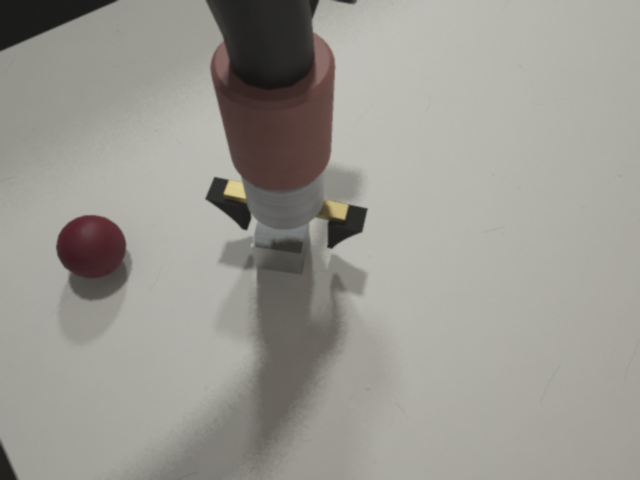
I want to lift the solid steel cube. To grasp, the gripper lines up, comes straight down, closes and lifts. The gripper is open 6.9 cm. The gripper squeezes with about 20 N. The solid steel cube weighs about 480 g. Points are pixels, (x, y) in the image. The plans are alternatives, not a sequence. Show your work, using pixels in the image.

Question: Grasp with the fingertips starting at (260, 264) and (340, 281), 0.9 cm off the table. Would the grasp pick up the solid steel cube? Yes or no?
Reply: Way in: a finger hits the solid steel cube at (256, 247).
Answer: No

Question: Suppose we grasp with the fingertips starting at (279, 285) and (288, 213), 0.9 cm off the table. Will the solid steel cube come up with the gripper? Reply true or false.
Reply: Way in: clear.
The fingers overlap it by 3.1 cm from their tips.
Width at the pads: 4.0 cm
Once gripped, the pads press on it head-on.
Weight: about 480 g
Center of mass: (282, 240), 0.1 cm horizontally from the middle of where it's gripped
The pads can hold that.
Answer: true

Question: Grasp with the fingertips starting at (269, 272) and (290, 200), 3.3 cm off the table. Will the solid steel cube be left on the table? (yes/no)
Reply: Way in: clear.
The fingers overlap it by 0.7 cm from their tips.
Width at the pads: 3.9 cm
Once gripped, the pads press on it head-on.
Weight: about 480 g
Center of mass: (282, 240), 0.0 cm horizontally from the middle of where it's gripped
The pads can hold that.
Answer: no

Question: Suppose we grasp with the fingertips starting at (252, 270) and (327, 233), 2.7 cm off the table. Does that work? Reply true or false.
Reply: Way in: clear.
The fingers overlap it by 1.3 cm from their tips.
They meet a corner or a slope.
That's too steep for friction to hold.
Answer: false

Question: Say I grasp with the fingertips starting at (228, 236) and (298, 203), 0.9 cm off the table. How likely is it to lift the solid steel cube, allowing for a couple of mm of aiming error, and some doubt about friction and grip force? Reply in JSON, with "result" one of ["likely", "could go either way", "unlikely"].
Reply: Way in: clear.
The fingers overlap it by 3.1 cm from their tips.
They meet a corner or a slope.
That's too steep for friction to hold.
Answer: {"result": "unlikely"}
